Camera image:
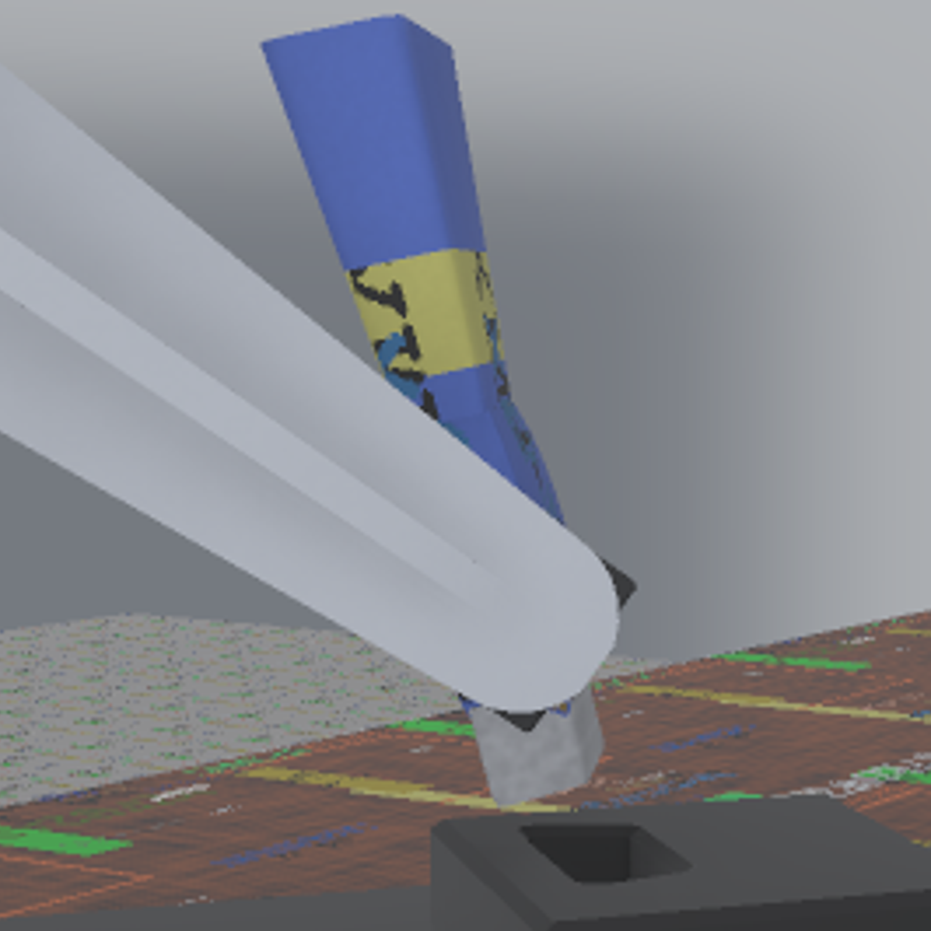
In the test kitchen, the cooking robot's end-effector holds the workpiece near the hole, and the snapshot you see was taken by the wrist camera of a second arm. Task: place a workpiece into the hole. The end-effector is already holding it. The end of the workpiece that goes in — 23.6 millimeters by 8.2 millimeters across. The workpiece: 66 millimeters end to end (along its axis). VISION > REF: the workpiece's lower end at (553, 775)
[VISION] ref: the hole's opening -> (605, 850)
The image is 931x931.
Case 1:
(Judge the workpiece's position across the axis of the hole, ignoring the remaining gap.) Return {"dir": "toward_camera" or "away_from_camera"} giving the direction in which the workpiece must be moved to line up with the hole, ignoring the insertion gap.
{"dir": "toward_camera"}
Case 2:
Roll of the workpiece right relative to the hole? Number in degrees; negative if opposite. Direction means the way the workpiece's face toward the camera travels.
-19
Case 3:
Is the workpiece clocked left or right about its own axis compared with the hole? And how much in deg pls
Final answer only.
Left, 19°
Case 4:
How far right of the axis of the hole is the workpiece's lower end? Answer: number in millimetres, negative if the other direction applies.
-4.5
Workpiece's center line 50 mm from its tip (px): (411, 231)
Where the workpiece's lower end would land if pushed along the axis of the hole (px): (554, 837)
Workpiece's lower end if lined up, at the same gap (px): (605, 786)
